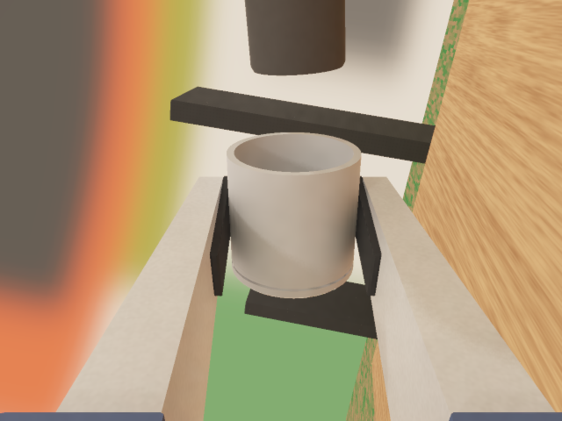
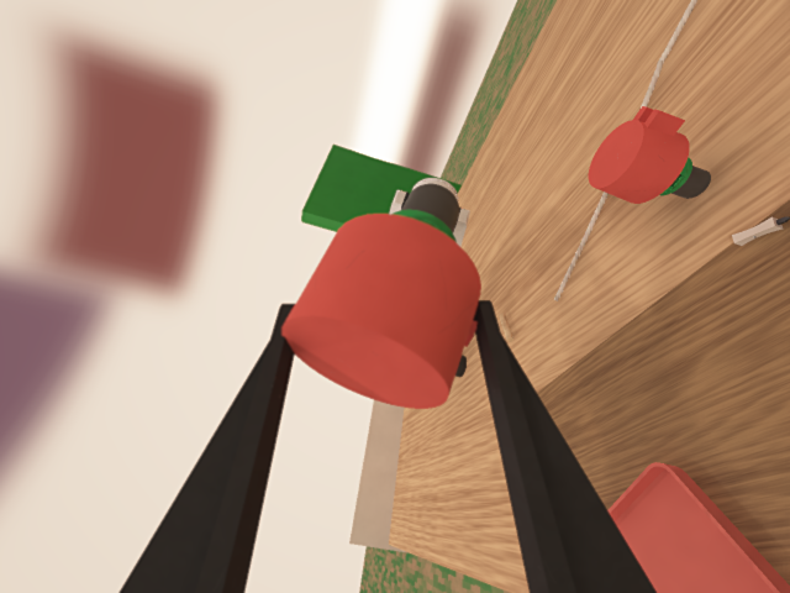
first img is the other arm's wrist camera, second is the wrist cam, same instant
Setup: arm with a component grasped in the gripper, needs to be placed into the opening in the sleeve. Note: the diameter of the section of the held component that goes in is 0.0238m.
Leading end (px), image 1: [298, 67]
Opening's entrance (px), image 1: [293, 151]
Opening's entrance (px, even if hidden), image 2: [424, 230]
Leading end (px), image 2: [433, 206]
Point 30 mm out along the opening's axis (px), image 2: [410, 272]
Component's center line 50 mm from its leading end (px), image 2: [396, 291]
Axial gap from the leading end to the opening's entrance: 12.8 mm
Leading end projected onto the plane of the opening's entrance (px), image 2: [439, 189]
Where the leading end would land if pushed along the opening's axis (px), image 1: [297, 117]

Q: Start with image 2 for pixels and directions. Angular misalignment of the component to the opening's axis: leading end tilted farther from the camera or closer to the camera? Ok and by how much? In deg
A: 0°

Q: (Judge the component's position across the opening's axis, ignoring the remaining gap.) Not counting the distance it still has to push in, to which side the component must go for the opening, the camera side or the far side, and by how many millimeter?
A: To the far side, 28.0 mm.

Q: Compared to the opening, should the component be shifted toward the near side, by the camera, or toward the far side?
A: Toward the far side, 28.0 mm.

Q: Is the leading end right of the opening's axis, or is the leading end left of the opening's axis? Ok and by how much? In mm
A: Right, 0.7 mm

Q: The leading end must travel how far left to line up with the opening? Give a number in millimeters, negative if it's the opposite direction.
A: 0.7

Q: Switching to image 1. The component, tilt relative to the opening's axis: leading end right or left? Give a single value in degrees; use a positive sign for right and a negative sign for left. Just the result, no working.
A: 4

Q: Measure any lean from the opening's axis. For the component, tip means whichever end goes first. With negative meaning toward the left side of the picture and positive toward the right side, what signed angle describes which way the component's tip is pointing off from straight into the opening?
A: +4°
